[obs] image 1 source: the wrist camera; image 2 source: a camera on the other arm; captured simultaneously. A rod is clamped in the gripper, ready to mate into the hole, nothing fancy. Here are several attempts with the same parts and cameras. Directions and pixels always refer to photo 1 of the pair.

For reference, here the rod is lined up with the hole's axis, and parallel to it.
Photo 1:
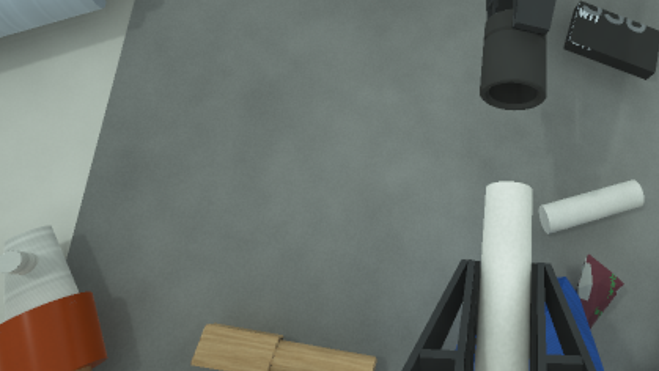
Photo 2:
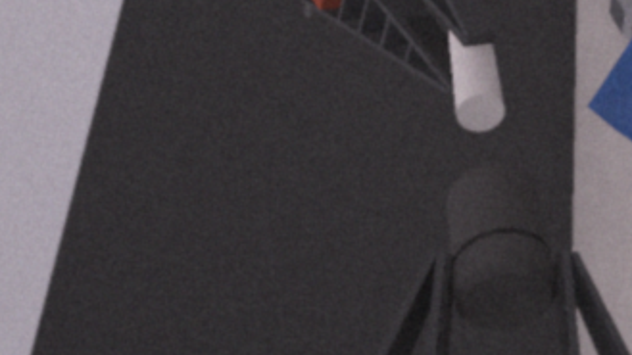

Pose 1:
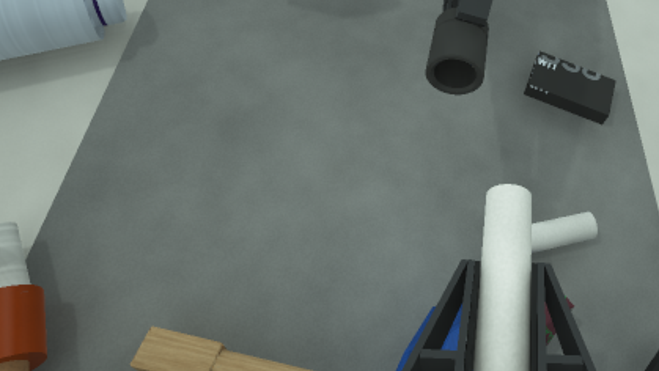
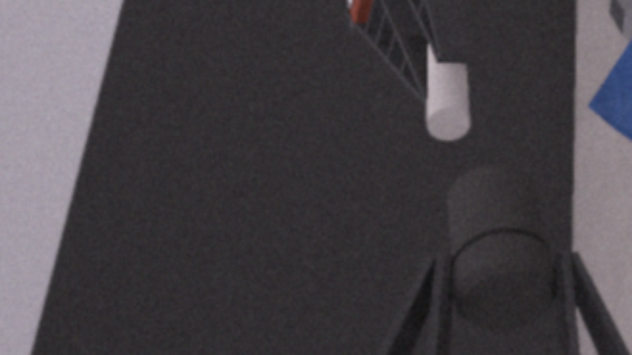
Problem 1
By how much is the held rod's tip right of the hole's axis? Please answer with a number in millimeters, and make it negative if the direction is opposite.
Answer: +18.5
